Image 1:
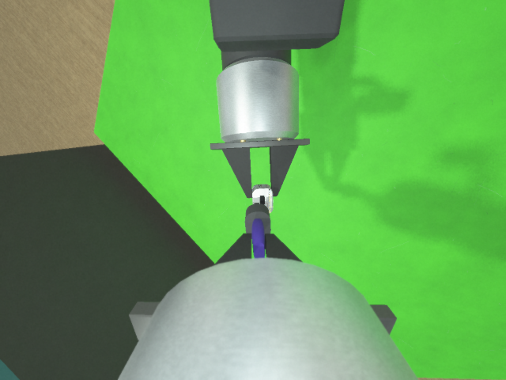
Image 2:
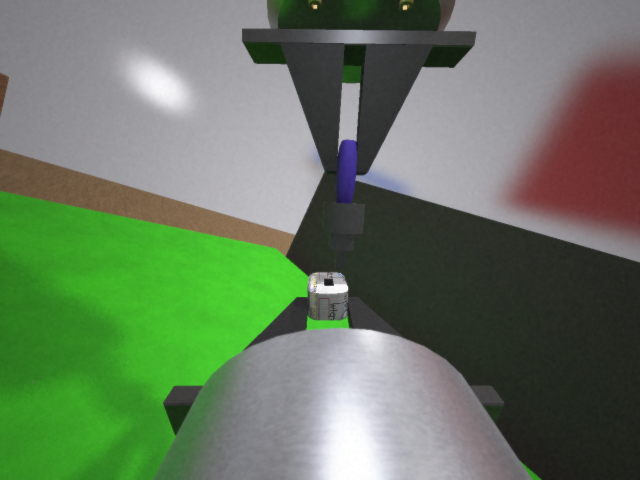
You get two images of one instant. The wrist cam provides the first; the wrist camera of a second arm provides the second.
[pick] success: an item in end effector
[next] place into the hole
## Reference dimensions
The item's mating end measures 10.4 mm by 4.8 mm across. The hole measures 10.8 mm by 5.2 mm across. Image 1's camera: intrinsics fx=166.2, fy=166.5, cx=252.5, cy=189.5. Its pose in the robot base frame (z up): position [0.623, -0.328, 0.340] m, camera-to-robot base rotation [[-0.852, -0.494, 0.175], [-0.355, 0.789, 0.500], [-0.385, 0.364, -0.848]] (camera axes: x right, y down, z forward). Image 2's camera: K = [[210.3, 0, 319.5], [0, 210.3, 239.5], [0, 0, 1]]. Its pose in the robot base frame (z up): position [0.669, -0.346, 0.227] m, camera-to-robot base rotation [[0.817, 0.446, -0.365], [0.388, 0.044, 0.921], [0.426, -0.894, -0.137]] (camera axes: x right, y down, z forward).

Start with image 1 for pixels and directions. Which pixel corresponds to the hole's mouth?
(262, 200)
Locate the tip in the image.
(257, 207)
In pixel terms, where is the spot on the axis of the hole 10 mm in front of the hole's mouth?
(263, 204)
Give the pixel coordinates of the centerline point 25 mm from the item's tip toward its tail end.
(257, 220)
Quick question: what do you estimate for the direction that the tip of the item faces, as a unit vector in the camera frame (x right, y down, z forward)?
[0.01, -0.35, 0.94]
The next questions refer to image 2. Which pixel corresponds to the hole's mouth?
(328, 282)
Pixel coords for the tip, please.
(339, 265)
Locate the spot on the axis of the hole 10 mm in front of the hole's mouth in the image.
(328, 264)
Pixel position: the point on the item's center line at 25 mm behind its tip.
(342, 221)
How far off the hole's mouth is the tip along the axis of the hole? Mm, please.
9 mm
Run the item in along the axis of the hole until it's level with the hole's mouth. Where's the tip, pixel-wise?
(338, 279)
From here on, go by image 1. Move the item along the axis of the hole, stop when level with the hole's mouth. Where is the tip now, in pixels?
(256, 203)
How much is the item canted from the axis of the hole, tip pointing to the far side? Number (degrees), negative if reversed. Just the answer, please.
1
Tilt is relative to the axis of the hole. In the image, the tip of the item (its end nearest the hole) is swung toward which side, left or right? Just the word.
right
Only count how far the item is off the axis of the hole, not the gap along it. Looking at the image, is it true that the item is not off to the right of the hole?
Yes
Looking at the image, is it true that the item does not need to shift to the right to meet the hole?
No
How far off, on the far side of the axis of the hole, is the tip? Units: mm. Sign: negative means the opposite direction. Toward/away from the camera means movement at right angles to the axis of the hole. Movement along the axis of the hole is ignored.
3
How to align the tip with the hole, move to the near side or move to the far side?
near side
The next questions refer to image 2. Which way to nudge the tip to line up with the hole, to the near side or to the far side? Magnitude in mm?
4 mm to the near side
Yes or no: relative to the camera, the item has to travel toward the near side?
Yes
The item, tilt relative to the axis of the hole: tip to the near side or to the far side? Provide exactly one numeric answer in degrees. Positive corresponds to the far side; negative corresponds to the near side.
0
